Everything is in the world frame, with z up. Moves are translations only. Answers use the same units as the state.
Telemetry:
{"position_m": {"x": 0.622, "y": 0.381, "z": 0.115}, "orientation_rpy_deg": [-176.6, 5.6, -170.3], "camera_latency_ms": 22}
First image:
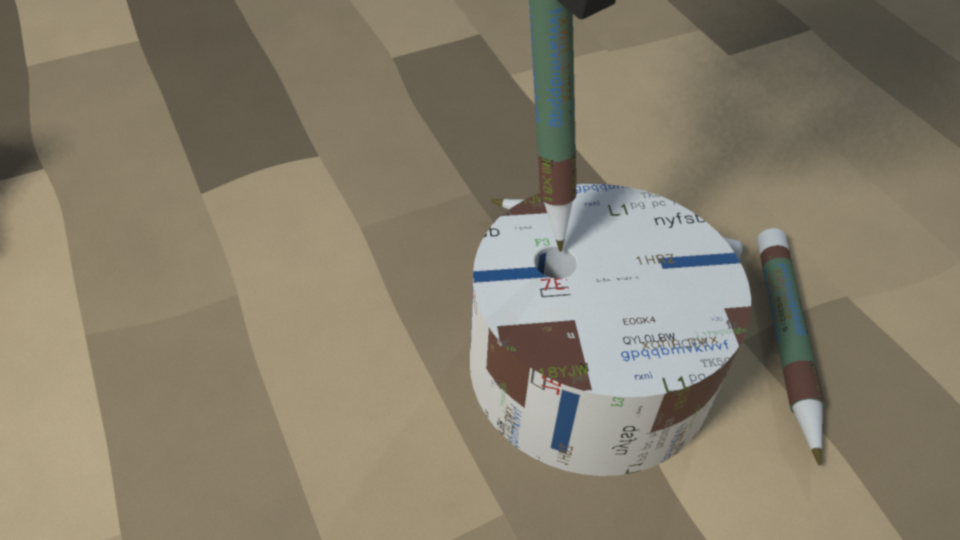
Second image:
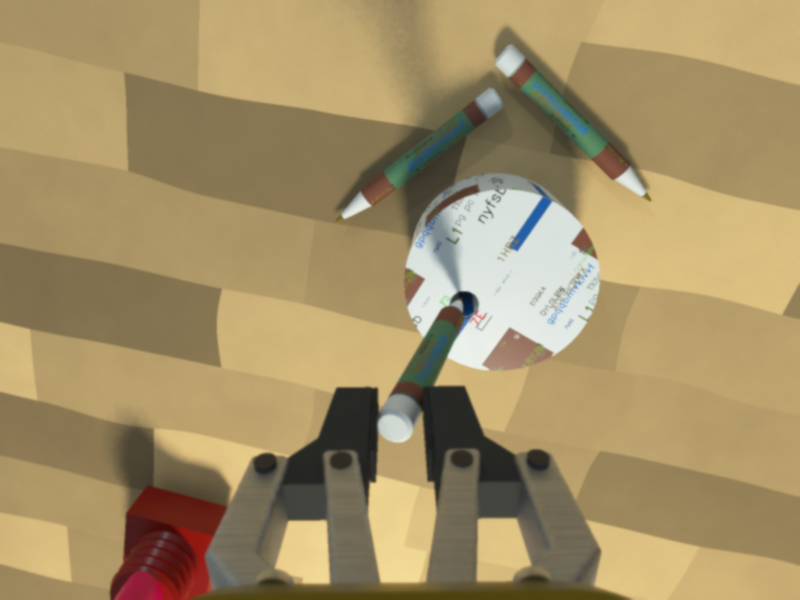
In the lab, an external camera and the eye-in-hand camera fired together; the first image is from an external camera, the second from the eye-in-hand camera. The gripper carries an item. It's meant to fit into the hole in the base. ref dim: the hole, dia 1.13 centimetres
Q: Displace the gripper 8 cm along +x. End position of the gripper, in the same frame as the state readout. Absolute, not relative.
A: {"x": 0.702, "y": 0.381, "z": 0.115}
